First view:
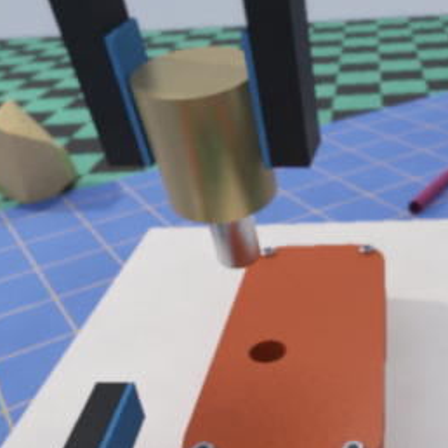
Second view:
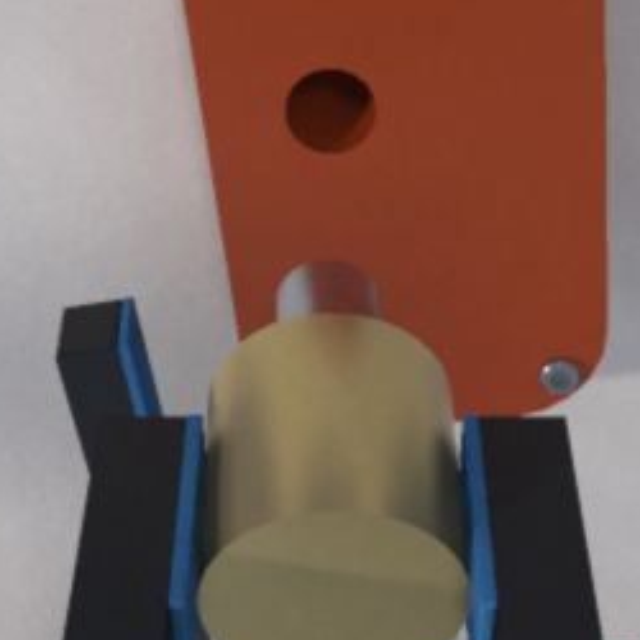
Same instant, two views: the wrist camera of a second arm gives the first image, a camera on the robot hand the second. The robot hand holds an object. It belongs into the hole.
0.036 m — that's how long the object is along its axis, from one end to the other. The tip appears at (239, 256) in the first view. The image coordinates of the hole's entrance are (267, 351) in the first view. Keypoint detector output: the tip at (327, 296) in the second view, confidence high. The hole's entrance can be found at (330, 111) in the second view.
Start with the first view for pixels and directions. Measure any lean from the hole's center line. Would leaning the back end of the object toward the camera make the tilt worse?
Yes
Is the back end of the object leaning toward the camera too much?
Yes
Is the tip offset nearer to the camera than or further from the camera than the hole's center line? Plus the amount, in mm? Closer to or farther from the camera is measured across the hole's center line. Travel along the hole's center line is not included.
Nearer, 4.8 mm
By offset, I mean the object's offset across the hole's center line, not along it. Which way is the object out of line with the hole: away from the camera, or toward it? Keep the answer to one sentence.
It is out of line toward the camera.
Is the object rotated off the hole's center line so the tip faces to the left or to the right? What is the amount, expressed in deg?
Right, 2°
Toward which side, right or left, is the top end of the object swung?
left
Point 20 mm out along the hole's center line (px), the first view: (254, 277)
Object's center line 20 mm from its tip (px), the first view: (216, 163)
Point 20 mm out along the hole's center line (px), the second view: (330, 203)
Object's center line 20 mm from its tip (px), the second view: (331, 454)
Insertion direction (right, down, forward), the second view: [0.00, -0.59, 0.81]
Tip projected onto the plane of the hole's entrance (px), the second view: (328, 159)
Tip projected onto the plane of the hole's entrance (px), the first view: (260, 364)
